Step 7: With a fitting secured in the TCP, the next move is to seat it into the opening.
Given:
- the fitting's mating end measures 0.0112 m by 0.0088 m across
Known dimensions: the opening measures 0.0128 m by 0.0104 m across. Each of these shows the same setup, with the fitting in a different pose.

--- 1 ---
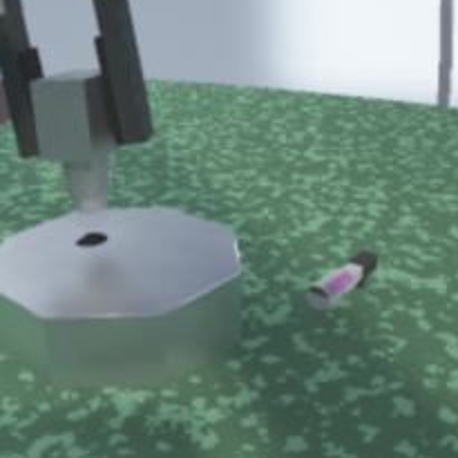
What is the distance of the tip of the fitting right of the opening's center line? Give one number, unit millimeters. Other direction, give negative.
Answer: +2
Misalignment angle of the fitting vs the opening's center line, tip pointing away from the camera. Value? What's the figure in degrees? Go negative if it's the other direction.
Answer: -4
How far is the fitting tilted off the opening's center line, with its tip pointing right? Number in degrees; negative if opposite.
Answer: +1
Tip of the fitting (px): (92, 209)
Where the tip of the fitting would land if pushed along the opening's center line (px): (94, 237)

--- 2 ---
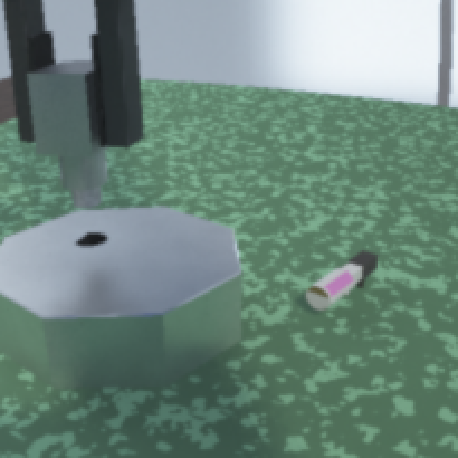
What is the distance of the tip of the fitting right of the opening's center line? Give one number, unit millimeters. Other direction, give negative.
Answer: 0
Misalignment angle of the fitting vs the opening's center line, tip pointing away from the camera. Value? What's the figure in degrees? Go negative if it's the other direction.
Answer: 0
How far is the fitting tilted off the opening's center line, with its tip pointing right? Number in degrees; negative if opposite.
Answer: 0
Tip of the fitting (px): (87, 202)
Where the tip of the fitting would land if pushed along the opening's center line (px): (90, 239)
